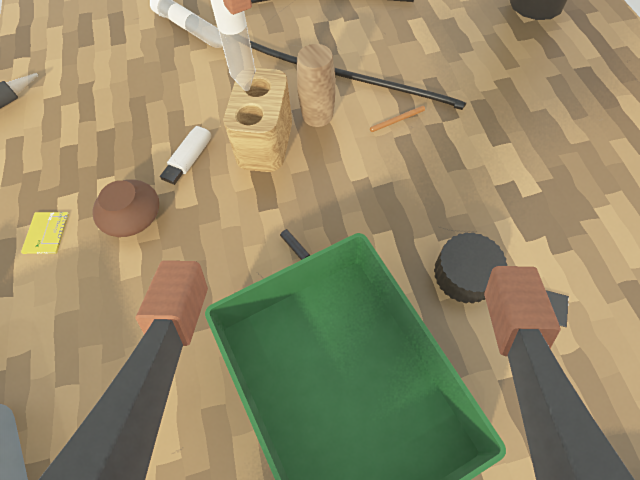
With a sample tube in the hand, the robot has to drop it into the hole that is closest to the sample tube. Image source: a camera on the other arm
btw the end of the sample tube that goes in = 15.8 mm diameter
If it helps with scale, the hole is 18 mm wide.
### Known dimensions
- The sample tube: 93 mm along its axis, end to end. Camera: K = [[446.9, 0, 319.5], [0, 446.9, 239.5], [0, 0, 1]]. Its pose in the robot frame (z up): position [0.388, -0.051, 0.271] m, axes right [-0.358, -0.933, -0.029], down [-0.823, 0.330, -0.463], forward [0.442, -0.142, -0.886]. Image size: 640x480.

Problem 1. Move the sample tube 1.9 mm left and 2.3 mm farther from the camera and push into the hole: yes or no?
No. That move goes the wrong way. Shift the sample tube 1.9 mm left and 2.3 mm closer to the camera. Then slide it straight in.

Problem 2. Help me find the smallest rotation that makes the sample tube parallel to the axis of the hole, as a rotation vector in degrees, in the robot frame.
[0, 0, 0]

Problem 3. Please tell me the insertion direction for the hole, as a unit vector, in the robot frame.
[0.00, 0.00, -1.00]

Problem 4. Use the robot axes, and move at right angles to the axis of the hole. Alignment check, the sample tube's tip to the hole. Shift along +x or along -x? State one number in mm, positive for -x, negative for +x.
2.1

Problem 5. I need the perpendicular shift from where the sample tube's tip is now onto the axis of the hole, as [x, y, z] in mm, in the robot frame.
[-2.1, 2.2, 0.0]

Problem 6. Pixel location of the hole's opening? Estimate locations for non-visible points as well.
(249, 114)

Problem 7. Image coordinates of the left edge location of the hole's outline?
(236, 116)

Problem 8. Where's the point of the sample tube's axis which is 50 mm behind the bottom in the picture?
(230, 18)

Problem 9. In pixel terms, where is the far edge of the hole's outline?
(247, 104)

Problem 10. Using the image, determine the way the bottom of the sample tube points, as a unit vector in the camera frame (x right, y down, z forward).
[0.03, 0.46, 0.89]

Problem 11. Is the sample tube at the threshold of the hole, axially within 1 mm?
No

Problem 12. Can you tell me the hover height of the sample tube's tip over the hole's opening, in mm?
19.8 mm

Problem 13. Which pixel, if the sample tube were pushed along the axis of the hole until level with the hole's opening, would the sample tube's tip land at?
(251, 111)

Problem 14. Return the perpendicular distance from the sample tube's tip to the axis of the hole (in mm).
3.0 mm
